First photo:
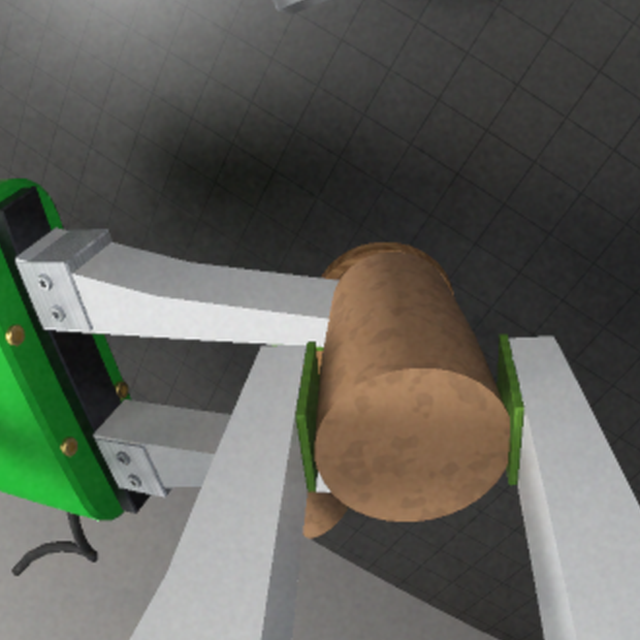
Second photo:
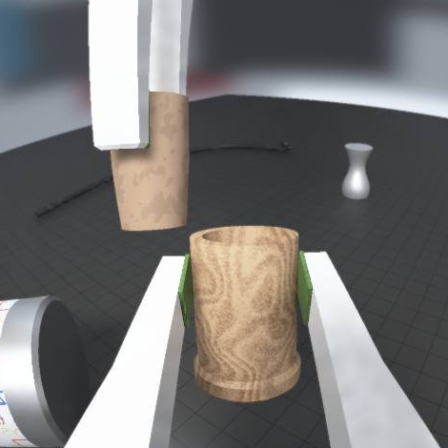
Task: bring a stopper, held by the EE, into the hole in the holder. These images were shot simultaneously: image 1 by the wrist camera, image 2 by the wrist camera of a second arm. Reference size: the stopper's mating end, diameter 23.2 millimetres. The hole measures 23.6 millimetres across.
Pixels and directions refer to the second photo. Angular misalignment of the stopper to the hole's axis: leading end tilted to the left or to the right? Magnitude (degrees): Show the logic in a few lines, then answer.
Leading end at (154, 226)
20 mm back along its center line: (150, 159)
If it were straight, that would be at (150, 158)
The difference has a component of 1.1 px to the left
At about 3.33 px/mm, that's 1.1 / 3.33 = 0.3 mm
Its back end leans asin(0.3 / 20) = 1° that way, so its leading end points to the right
So: Right, 1 degree
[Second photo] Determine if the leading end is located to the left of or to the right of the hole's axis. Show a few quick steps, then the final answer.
Leading end at (154, 226), hole at (243, 234)
Gap along the axis ≈ 2.4 mm
Pushed straight in, it lands at (154, 234)
Its miss has a component of 89.3 px to the left
Scale that way ≈ 3.45 px/mm
Offset = 89.3 / 3.45 = 25.9 mm
So: Left
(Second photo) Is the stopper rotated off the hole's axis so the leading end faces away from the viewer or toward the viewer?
Toward
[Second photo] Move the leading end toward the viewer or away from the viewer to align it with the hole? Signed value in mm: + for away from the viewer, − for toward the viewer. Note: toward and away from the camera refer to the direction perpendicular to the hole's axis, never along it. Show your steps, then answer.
The second photo: leading end at (154, 226), hole at (243, 234)
The first photo: leading end at (391, 306), hole at (391, 424)
Let g be the gap along the axis, d the offset away from the second photo's camera, and s the offset to the right in the second photo
s ≈ -25.9 mm
In the second photo it looks 3.2 mm out along the axis: 0.98 g + 0.18 d + 0.02 s = 3.2
In the first photo it looks 1.2 mm across the axis (right is positive): 0.97 d + 0.25 s = 1.2
Solving: g = 2.3 mm, d = 7.9 mm
So: -7.9
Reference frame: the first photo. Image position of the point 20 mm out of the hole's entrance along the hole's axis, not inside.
(396, 499)
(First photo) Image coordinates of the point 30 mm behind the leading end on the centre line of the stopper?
(409, 415)
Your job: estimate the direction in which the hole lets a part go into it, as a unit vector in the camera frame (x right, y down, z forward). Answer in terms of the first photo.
[-0.06, -0.46, 0.88]
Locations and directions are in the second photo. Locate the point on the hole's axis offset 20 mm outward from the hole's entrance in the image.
(241, 163)
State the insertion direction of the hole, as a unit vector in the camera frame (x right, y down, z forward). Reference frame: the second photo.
[0.03, 0.99, 0.15]
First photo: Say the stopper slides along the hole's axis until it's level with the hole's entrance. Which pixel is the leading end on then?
(390, 298)
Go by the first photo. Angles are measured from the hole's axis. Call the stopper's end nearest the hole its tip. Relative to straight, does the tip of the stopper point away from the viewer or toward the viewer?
away
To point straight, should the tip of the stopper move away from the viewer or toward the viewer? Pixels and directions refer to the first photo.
toward
